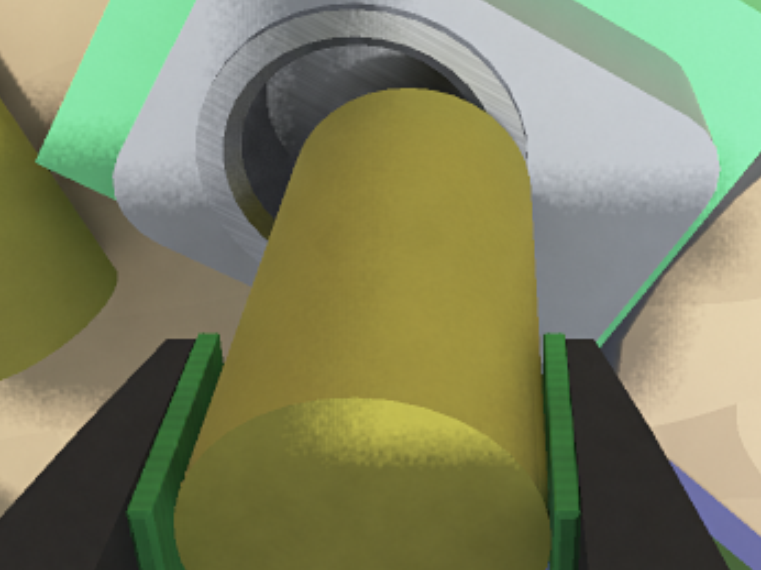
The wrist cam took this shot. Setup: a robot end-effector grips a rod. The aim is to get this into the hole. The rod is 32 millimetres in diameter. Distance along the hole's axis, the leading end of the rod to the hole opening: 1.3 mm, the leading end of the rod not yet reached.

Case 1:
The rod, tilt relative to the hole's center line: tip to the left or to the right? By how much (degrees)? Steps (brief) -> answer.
Tip at (412, 195)
50 mm back along its center line: (371, 486)
If it were straight, that would be at (370, 486)
The difference has a component of 1.1 px to the right
At about 11.08 px/mm, that's 1.1 / 11.08 = 0.1 mm
Its tail end leans asin(0.1 / 50) = 0° that way
So: 0 degrees
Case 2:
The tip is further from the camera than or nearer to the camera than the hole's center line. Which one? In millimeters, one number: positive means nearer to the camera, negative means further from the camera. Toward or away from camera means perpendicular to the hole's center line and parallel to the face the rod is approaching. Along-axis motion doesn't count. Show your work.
Tip at (412, 195), hole at (362, 164)
Gap along the axis ≈ 1.3 mm
Pushed straight in, it lands at (413, 190)
Its miss has a component of 16.3 px further from the camera
Scale that way ≈ 6.39 px/mm
Offset = 16.3 / 6.39 = 2.6 mm
So: -2.6
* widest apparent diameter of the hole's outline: 248 px
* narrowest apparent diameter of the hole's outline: 212 px
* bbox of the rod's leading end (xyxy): [293, 88, 530, 291]
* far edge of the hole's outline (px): (344, 264)
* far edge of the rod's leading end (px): (392, 290)
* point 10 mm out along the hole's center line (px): (352, 204)
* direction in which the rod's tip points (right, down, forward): [0.00, -0.44, 0.90]
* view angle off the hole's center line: 31 degrees
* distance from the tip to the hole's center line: 7.8 mm
